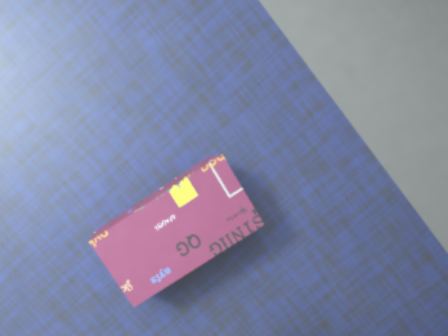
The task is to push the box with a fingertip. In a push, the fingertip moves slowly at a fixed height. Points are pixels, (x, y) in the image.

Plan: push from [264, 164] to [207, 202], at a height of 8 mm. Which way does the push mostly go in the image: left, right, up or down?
left

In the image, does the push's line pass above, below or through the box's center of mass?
Through it

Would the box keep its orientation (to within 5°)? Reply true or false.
true
